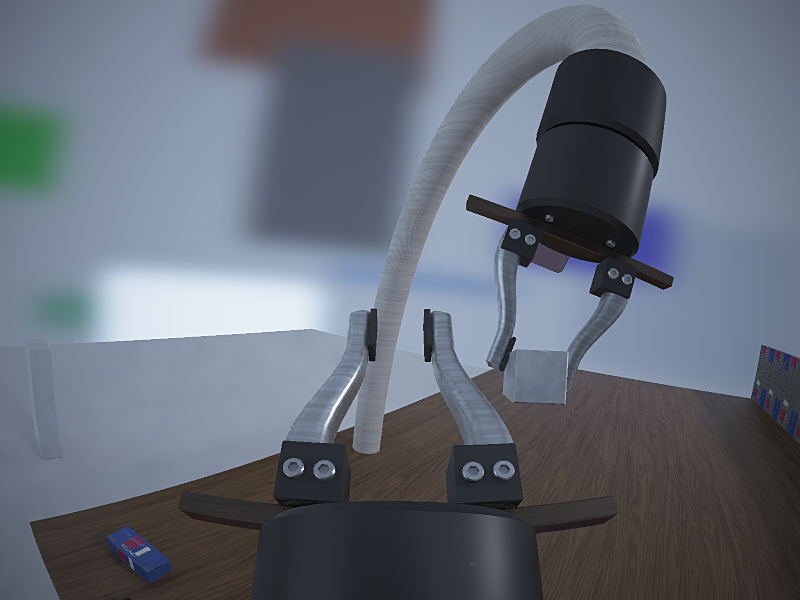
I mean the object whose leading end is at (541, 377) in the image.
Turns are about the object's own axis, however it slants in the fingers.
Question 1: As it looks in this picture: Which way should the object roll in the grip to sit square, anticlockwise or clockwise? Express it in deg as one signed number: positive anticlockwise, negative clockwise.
-18
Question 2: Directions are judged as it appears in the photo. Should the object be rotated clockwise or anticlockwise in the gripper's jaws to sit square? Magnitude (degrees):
Clockwise, 18°
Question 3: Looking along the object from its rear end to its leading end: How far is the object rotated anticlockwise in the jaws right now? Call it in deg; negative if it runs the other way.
-18
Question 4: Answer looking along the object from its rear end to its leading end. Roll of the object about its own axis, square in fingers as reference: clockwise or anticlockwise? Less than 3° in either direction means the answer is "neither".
Clockwise
